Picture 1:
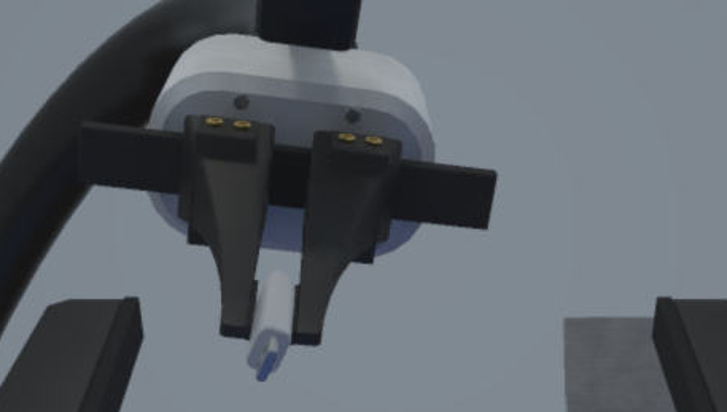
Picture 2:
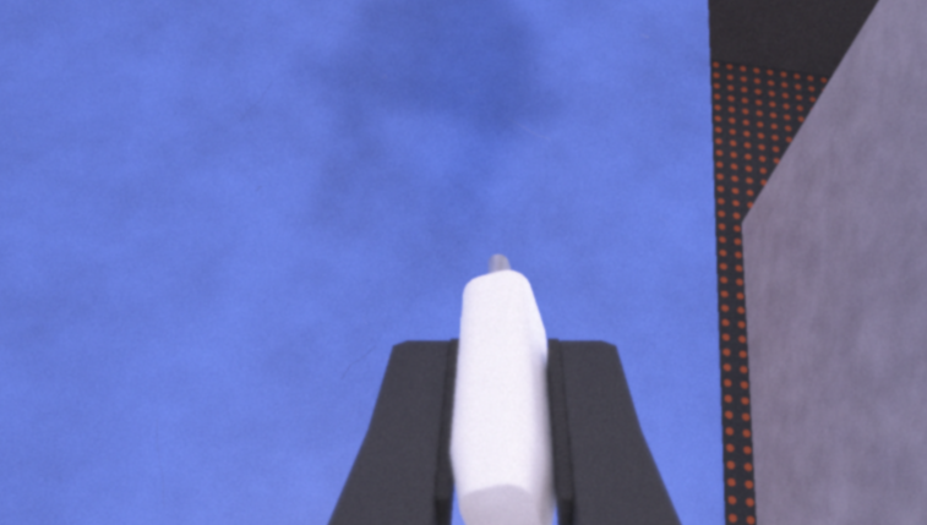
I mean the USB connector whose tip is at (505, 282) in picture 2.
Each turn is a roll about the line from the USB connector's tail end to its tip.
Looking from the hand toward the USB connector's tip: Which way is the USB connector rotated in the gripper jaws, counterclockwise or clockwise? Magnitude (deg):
Counterclockwise, 17°
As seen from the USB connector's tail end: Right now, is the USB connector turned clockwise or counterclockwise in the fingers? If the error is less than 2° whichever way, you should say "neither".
Counterclockwise
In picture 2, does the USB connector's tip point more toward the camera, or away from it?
Away
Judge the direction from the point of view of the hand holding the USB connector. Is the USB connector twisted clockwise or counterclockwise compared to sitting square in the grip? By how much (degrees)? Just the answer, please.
Counterclockwise, 17°
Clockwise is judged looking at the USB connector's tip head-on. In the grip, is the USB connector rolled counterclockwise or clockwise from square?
Clockwise
